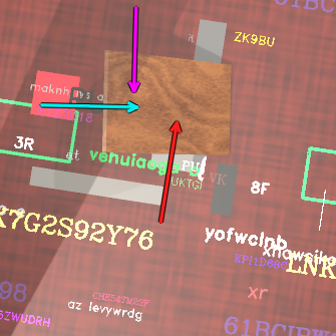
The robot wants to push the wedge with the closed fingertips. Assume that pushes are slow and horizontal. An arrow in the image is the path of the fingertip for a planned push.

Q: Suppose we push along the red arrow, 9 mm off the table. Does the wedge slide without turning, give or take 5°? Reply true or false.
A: false
